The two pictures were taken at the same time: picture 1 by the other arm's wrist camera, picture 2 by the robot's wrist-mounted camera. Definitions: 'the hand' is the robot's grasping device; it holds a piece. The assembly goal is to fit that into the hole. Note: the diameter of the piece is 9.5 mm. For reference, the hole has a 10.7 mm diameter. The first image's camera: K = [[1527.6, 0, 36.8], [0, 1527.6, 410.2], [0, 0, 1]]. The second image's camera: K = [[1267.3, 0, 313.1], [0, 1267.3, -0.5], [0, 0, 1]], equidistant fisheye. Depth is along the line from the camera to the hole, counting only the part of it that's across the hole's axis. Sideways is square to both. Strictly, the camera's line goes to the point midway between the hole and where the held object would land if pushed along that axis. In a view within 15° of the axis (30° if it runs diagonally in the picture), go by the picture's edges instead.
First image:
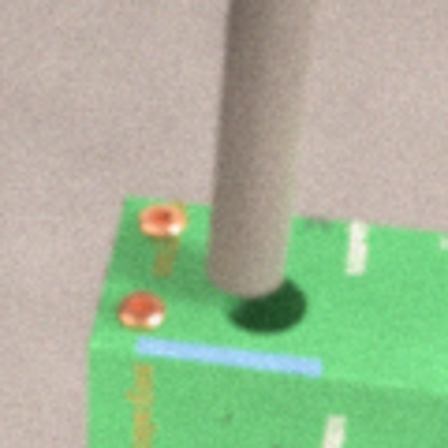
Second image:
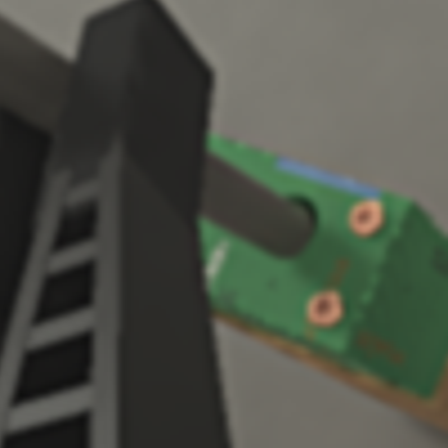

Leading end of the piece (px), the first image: [244, 269]
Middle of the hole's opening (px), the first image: [262, 302]
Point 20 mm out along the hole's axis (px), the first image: [278, 174]
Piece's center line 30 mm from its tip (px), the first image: [268, 56]
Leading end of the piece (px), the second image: [287, 232]
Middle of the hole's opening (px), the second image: [289, 223]
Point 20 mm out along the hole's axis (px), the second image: [226, 180]
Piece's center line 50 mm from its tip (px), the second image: [96, 119]
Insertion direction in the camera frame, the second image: [0.47, 0.47, 0.75]
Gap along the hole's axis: 3.2 mm
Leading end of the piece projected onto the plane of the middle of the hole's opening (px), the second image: [296, 239]
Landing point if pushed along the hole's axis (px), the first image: [242, 288]
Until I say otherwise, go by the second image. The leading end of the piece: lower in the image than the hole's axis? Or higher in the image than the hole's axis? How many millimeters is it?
Lower, 1.4 mm
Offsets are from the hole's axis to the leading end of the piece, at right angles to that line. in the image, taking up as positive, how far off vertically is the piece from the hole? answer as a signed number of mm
-1.4 mm
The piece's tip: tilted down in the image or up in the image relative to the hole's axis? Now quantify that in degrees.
Up, 2 degrees
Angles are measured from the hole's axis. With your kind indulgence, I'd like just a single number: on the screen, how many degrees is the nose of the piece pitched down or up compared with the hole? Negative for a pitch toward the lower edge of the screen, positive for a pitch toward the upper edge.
+2°
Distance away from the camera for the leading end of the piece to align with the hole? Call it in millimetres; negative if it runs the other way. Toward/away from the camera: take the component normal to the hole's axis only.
3.0
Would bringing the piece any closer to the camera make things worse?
Yes
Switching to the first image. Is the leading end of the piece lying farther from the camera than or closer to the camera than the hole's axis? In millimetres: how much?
Farther, 2.0 mm
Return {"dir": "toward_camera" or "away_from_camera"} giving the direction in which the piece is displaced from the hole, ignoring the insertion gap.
{"dir": "away_from_camera"}
